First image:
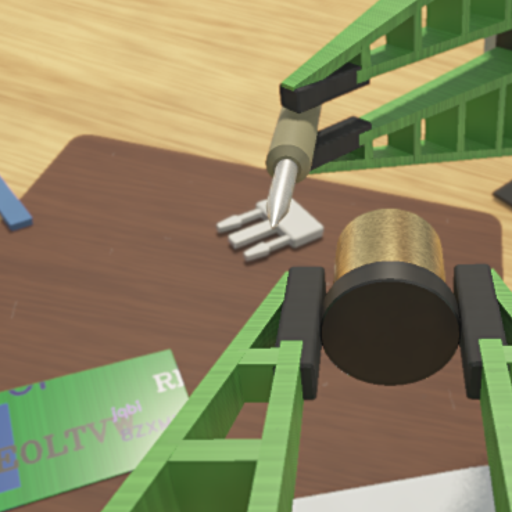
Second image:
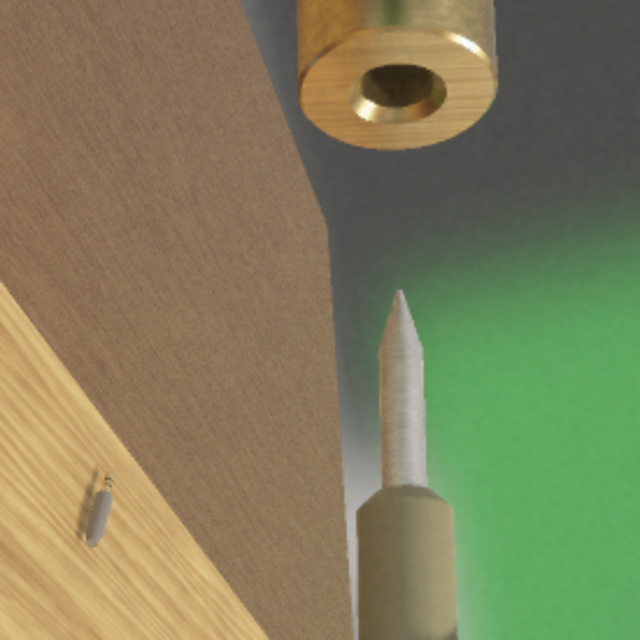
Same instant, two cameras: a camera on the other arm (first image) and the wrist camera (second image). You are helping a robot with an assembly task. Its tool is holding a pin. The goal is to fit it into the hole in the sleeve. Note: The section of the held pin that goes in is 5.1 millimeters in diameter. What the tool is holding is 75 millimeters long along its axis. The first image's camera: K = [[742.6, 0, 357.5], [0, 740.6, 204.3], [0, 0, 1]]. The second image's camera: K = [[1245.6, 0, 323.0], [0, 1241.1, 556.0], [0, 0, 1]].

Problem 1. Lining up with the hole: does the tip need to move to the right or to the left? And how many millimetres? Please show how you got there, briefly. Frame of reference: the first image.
Tip at (272, 227), hole at (388, 252)
Gap along the axis ≈ 9.9 mm
Pushed straight in, it lands at (266, 255)
Its miss has a component of 121.3 px to the left
Scale that way ≈ 5.21 px/mm
Offset = 121.3 / 5.21 = 23.3 mm
Answer: 23.3 mm right
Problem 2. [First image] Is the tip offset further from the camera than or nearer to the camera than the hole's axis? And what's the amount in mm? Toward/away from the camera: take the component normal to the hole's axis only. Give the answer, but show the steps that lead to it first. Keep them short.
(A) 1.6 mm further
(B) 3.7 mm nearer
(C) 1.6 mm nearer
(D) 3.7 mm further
The first image: tip at (272, 227), hole at (388, 252)
The second image: tip at (399, 291), hole at (397, 95)
Let g be the gap along the axis, d the offset away from the first image's camera, and s the offset to the right in the first image
s ≈ -23.3 mm
In the first image it looks 5.4 mm out along the axis: 0.57 g - 0.81 d - 0.12 s = 5.4
In the second image it looks 21.6 mm out along the axis: 0.82 g + 0.08 d - 0.57 s = 21.6
Solving: g = 9.8 mm, d = 3.7 mm
Answer: D
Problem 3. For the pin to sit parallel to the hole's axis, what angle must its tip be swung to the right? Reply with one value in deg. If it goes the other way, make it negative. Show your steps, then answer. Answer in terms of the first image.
Tip at (272, 227)
50 mm back along its center line: (298, 123)
If it were straight, that would be at (296, 123)
The difference has a component of 1.6 px to the right
At about 3.83 px/mm, that's 1.6 / 3.83 = 0.4 mm
Its tail end leans asin(0.4 / 50) = 0° that way
Answer: 0
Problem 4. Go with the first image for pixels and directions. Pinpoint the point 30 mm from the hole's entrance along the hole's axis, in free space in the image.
(387, 176)
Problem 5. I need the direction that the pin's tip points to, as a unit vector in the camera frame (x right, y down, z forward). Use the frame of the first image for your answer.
[-0.03, 0.52, -0.85]
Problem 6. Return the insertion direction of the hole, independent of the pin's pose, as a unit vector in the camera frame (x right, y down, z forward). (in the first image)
[-0.03, 0.52, -0.85]
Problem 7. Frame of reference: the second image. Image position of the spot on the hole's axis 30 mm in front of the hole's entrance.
(403, 370)
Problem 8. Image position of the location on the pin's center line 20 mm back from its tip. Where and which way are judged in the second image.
(403, 451)
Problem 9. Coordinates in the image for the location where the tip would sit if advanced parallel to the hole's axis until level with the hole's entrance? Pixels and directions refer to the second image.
(397, 215)
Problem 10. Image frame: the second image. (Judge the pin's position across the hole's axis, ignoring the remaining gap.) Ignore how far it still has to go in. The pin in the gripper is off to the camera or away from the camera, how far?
Away from the camera, 23.6 mm.
